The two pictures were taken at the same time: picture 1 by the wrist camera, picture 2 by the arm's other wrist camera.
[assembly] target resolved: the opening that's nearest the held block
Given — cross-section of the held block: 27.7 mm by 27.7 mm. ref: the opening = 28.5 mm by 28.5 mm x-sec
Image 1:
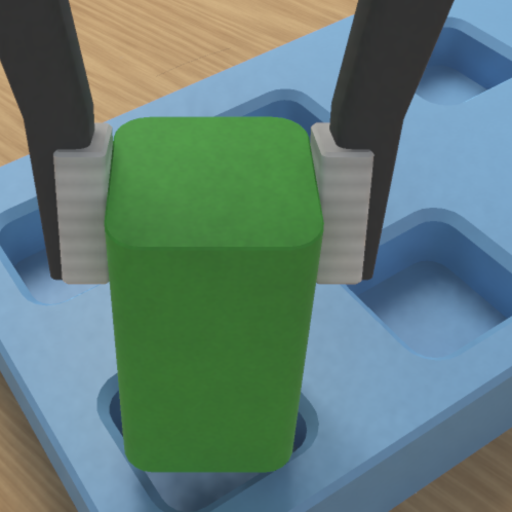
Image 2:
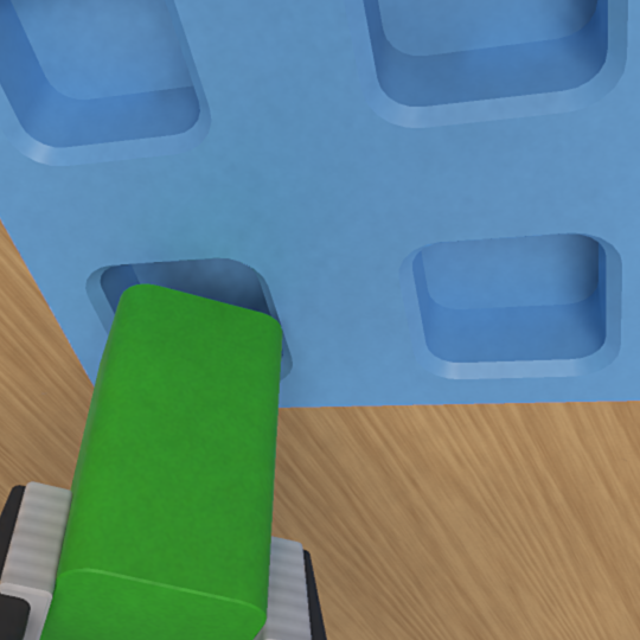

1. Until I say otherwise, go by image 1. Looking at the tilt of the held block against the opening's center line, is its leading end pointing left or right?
left
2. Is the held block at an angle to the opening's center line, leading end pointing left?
yes
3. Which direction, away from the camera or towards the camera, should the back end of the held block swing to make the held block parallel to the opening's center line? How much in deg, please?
2° towards
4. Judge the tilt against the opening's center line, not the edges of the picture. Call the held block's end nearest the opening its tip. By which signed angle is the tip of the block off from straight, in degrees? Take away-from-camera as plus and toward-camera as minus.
-2°
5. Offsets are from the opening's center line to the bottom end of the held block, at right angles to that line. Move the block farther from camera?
Yes
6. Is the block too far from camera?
No
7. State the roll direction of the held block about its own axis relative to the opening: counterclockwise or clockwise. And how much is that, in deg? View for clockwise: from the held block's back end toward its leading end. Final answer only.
31° clockwise
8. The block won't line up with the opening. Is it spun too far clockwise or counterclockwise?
It's spun 31° too far clockwise.
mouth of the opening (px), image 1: x=205, y=411
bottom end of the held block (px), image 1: x=207, y=401
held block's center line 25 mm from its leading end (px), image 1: x=209, y=303
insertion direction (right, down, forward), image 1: [0.08, 0.72, 0.69]
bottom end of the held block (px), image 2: x=188, y=349
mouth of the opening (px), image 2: x=190, y=327
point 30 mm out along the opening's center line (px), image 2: x=151, y=474
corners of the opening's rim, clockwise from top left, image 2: x=87, y=275, x=249, y=264, x=287, y=377, x=141, y=381
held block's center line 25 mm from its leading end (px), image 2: x=170, y=473
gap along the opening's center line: 4.2 mm
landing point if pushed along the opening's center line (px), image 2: x=193, y=331
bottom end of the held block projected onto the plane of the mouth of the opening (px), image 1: x=209, y=414
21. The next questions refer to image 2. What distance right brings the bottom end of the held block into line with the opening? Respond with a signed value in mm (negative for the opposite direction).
-0.6
